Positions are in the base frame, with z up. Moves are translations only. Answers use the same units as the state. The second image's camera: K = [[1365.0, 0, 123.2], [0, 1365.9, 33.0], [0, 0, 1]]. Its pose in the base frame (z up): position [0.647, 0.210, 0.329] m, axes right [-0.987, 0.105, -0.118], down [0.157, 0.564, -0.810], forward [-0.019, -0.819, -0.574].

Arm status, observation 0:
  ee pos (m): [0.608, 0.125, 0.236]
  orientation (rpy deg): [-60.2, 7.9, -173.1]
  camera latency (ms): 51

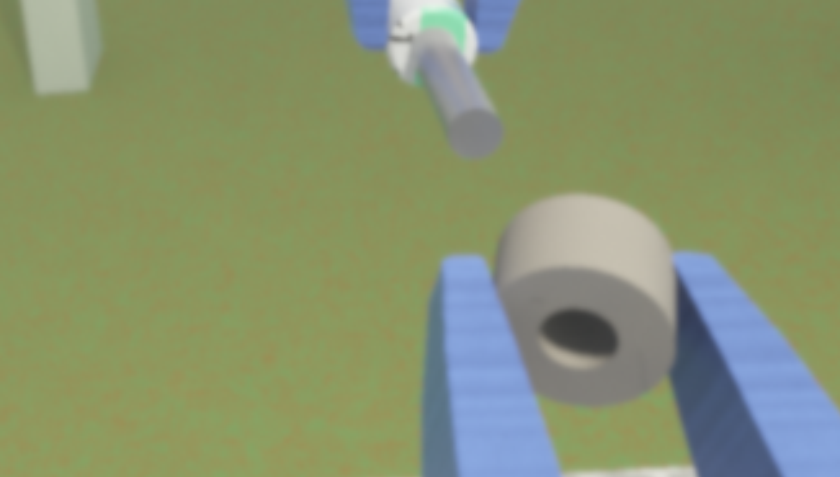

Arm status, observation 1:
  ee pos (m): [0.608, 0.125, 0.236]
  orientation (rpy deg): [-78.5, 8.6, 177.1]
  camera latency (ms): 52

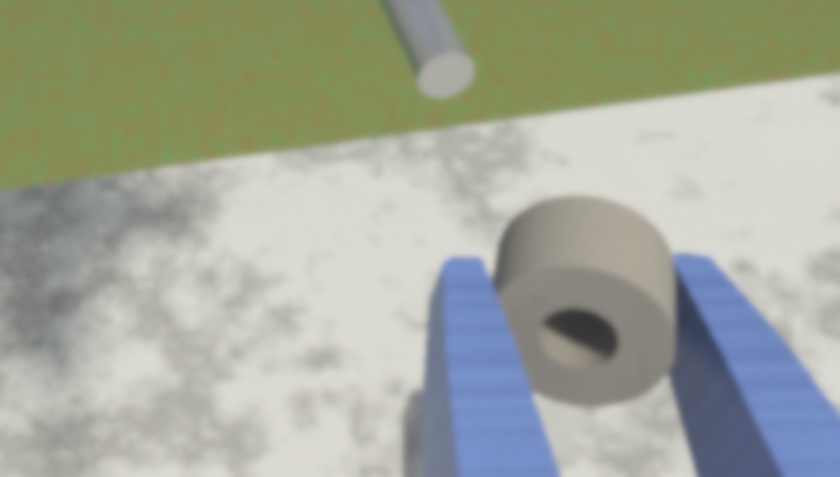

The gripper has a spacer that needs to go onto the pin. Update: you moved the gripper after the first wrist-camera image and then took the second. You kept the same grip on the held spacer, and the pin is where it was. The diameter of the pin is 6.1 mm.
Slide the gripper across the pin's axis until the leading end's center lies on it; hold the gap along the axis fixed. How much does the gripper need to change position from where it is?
[0.004, 0.000, 0.001]

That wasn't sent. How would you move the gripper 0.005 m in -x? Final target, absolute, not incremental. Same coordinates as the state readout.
[0.603, 0.125, 0.236]
